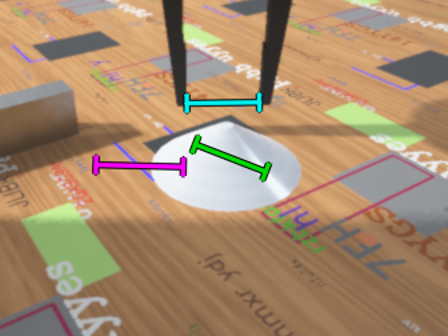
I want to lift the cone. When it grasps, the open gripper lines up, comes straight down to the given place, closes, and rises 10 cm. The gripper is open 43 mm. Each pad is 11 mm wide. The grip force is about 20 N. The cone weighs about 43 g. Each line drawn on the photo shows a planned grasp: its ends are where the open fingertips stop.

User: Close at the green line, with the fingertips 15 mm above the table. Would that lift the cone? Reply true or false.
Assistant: false
